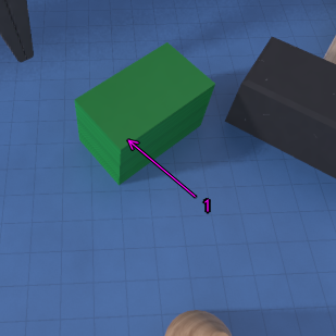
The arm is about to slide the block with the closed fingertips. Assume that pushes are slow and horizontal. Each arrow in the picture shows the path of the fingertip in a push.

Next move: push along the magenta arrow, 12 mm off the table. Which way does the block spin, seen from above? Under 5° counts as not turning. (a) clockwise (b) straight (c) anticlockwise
a
